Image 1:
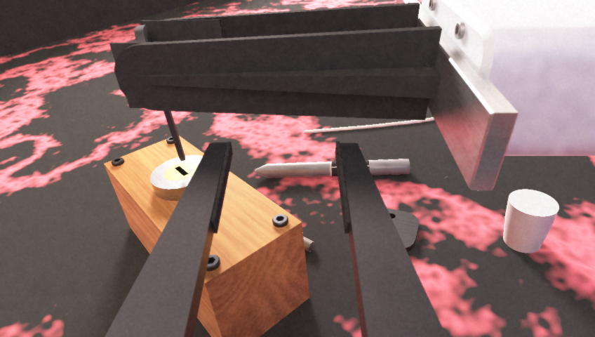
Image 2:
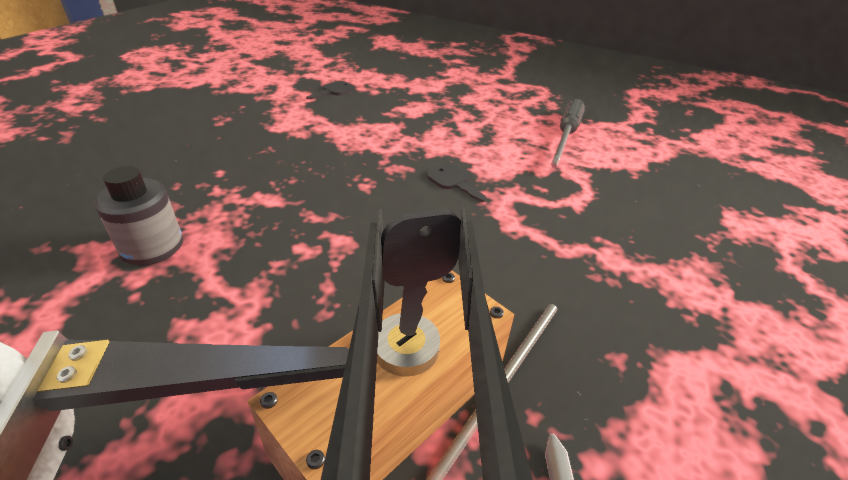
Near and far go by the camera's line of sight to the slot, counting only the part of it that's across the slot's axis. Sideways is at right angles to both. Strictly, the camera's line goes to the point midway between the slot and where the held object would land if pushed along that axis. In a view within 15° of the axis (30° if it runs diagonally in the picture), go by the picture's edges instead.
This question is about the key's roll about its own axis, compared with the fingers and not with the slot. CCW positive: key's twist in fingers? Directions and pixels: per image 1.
+21°
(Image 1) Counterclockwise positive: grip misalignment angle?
+21°
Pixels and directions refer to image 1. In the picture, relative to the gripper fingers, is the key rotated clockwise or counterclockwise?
It's rotated counterclockwise.
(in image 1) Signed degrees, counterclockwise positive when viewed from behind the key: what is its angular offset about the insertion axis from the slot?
-23
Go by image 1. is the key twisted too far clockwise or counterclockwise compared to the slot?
clockwise
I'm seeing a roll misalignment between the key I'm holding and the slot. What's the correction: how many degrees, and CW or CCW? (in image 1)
23° CCW
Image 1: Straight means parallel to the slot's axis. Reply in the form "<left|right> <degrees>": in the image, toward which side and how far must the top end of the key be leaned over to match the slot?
right 2
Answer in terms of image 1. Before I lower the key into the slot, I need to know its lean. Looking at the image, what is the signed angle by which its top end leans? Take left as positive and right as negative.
2°
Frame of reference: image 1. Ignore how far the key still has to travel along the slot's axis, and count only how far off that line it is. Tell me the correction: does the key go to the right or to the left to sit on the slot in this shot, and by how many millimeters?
To the left, 2.0 millimeters
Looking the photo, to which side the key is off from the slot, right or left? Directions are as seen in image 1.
Right
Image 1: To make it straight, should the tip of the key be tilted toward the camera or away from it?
The tip should be tilted 5° away from the camera.
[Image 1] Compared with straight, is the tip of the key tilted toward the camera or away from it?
The tip is tilted 5° toward the camera.
